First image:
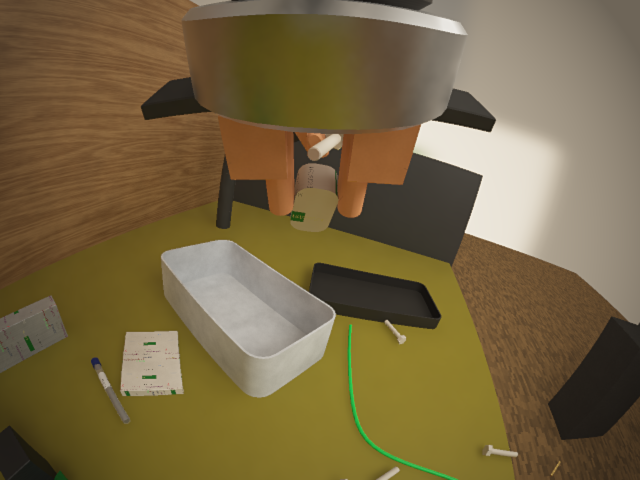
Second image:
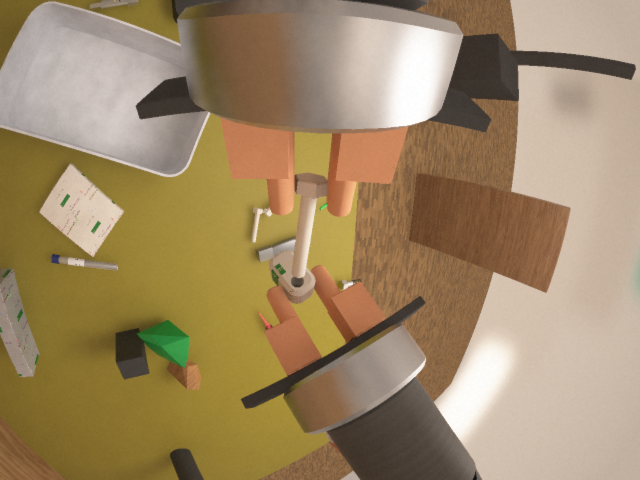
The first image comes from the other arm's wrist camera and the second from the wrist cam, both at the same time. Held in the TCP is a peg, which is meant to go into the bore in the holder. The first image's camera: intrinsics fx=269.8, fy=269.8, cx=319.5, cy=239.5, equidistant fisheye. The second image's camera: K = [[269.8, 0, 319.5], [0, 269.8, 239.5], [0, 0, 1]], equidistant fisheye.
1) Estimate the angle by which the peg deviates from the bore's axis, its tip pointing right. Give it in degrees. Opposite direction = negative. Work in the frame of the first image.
-17

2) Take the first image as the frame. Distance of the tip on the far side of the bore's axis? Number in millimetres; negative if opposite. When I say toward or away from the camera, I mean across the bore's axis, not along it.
-0.8

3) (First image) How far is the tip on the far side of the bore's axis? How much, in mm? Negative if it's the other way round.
-0.8
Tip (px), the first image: (313, 154)
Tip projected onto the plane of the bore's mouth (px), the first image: (312, 171)
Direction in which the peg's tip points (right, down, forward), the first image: [-0.29, 0.51, -0.81]
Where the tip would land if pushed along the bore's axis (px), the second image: (297, 282)
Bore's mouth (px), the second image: (297, 281)
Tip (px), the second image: (298, 274)
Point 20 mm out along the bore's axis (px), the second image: (298, 266)
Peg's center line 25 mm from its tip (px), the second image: (303, 232)
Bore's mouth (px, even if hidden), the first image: (313, 172)
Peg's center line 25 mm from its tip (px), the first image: (327, 144)

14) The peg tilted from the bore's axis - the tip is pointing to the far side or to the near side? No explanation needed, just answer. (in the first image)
Near side

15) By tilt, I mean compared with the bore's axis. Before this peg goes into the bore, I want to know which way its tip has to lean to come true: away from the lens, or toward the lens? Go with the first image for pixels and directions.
Away from the lens
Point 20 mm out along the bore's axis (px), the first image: (314, 147)
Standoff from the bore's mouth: 12.8 mm

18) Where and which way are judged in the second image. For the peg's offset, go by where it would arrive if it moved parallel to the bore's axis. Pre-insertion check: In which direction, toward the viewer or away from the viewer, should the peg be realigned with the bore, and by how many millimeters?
Away from the viewer, 1.0 mm

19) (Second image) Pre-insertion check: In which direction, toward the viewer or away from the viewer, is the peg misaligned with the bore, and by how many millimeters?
Toward the viewer, 1.0 mm
